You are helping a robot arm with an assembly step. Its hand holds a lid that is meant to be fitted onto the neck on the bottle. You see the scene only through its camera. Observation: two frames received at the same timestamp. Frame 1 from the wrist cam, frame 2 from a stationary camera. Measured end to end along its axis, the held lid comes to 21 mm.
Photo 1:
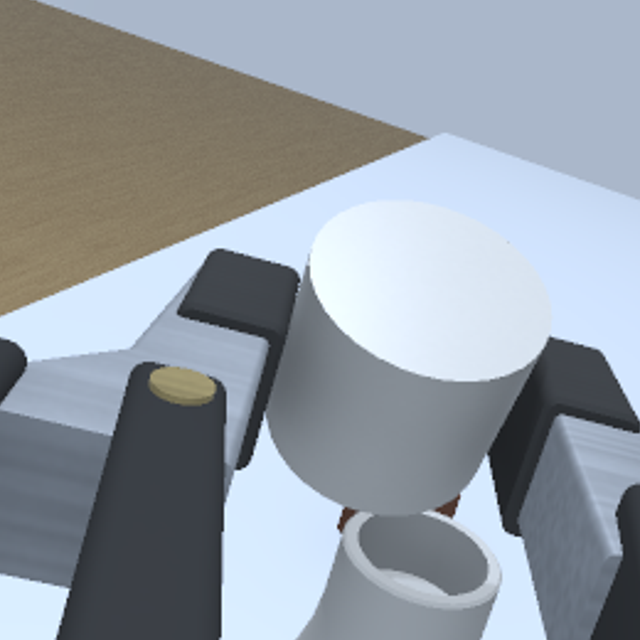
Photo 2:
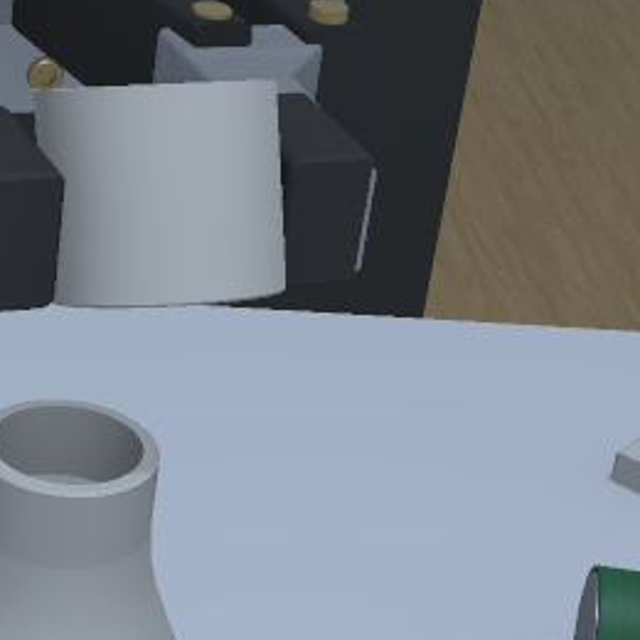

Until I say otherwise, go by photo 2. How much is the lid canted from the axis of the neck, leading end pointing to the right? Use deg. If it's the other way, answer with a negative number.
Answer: +10

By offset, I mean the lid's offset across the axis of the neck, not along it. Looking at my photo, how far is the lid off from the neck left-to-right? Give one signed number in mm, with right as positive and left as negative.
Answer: +8.6 mm

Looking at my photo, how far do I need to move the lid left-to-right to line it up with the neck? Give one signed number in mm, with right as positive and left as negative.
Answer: -8.6 mm

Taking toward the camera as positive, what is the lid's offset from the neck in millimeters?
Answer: -5.9 mm

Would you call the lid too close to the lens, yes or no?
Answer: No

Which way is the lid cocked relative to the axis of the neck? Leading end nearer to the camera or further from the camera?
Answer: nearer

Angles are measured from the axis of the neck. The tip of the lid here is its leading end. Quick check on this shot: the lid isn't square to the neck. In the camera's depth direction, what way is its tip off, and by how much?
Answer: Toward the camera, 22°
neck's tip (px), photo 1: (424, 550)
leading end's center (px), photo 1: (377, 419)
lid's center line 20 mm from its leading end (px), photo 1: (429, 293)
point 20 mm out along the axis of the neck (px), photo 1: (475, 399)
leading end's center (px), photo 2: (167, 295)
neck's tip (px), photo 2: (67, 444)
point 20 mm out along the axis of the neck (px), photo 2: (84, 272)
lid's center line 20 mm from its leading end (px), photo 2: (156, 99)
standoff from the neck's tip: 15.6 mm
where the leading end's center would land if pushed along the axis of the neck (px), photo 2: (151, 425)
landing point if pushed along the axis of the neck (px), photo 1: (338, 540)

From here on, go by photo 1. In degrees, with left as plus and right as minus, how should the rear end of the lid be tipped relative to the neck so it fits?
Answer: +4°

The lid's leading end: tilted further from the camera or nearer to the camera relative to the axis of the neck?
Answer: further

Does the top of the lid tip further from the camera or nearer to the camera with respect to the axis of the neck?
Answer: nearer
